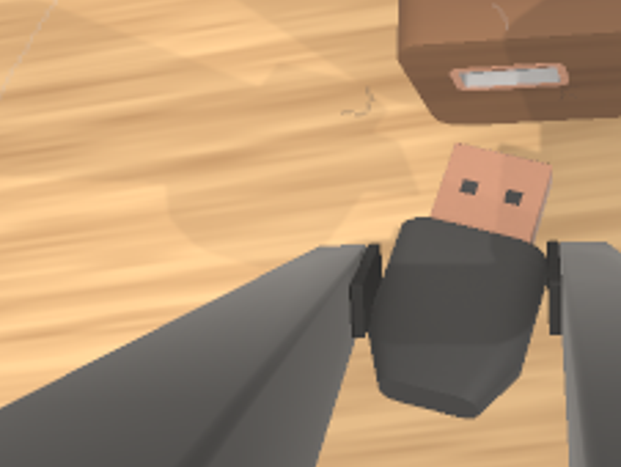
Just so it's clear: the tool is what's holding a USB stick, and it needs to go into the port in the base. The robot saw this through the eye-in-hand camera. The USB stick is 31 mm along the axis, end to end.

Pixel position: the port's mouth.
x=509, y=77
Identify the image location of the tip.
x=504, y=162
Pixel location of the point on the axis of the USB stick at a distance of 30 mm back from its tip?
x=431, y=389
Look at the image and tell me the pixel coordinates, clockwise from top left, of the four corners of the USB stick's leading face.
x=455, y=140, x=553, y=163, x=552, y=183, x=456, y=161
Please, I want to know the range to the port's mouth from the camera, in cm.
15.3 cm
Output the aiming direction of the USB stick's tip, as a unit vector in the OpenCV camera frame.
[0.25, -0.86, 0.45]
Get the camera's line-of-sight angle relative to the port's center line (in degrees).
67°
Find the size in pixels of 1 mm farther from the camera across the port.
3.2
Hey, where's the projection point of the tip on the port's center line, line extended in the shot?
x=509, y=172
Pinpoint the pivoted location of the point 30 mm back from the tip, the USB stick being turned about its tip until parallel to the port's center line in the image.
x=502, y=413
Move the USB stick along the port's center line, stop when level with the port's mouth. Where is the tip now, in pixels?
x=505, y=64
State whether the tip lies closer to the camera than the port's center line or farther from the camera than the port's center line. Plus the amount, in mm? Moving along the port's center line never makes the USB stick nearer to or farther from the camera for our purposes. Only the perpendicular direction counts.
Closer, 3.8 mm
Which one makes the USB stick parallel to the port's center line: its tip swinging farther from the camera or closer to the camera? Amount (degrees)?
Closer, 13°
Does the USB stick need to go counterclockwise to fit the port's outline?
Yes
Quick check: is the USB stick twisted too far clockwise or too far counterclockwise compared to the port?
clockwise
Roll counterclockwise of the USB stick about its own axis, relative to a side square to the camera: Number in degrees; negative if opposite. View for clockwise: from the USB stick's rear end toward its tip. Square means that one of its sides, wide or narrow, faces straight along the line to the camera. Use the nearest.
9
